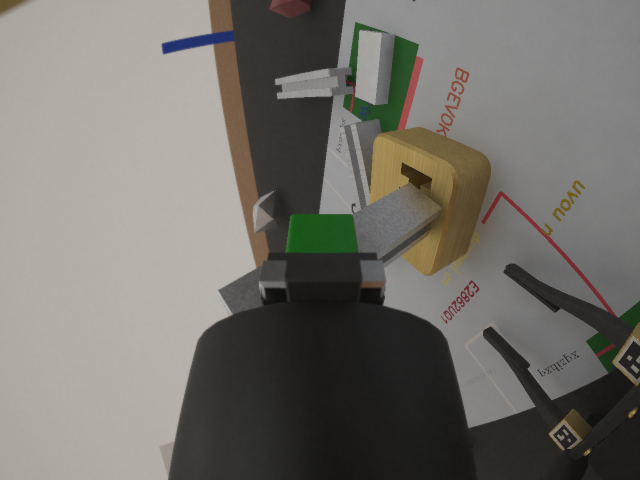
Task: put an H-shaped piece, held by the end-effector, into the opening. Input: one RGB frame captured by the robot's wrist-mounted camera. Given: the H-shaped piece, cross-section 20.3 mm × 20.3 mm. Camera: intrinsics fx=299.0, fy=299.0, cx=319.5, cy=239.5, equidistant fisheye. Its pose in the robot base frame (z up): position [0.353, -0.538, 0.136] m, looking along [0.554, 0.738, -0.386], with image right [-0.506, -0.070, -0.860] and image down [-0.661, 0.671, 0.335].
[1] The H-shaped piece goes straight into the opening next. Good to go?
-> No. Swing the H-shaped piece's tail end 7.8° up in the image, pivoting on its tip. Turn it 14.5° counterclockwise, as seen from its tail end. Shift the H-shaped piece 10.6 mm up in the image and 1.0 mm farther from the camera. Then guide it straight in.
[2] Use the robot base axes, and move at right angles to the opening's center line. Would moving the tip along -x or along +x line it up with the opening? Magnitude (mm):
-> 9.0 mm +x
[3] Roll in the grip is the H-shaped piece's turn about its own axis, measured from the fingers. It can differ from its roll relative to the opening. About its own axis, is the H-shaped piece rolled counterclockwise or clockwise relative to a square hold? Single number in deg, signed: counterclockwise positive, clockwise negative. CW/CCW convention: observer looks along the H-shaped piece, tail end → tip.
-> -11.1
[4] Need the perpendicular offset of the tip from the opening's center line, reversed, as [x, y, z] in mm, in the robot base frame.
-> [9.0, -5.7, 0.0]
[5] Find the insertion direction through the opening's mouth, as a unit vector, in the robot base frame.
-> [0.00, 0.00, -1.00]
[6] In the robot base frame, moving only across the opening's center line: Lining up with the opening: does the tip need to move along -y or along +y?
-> -y
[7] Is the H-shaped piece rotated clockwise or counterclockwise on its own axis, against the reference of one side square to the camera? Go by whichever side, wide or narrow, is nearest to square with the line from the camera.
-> counterclockwise
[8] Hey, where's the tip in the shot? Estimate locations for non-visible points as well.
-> (420, 208)
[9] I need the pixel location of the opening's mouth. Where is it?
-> (413, 188)
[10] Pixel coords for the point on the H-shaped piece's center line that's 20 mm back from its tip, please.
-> (393, 226)
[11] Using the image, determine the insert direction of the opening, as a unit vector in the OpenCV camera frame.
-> [0.86, -0.33, 0.39]
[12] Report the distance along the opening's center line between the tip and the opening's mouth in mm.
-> 1.9 mm
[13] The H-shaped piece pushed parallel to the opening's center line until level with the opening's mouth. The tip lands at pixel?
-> (422, 207)
